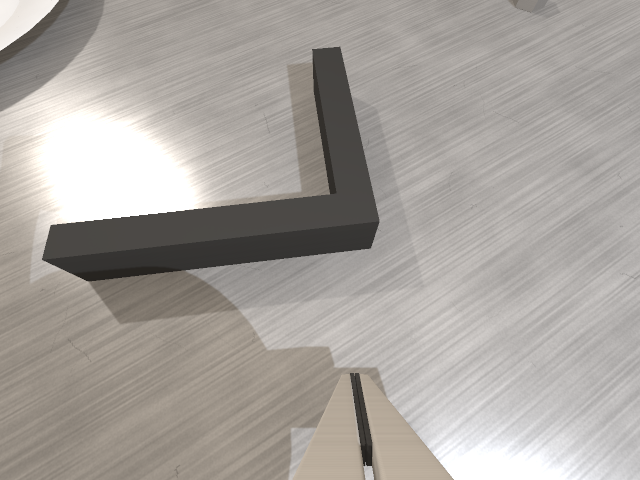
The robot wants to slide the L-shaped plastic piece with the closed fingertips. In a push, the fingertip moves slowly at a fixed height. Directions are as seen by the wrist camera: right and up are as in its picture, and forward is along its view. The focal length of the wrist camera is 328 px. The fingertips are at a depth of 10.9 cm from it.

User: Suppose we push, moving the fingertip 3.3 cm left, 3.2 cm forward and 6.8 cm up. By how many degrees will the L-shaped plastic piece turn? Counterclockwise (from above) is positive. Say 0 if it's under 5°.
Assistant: 0

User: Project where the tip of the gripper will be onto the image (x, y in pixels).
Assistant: [270, 190]
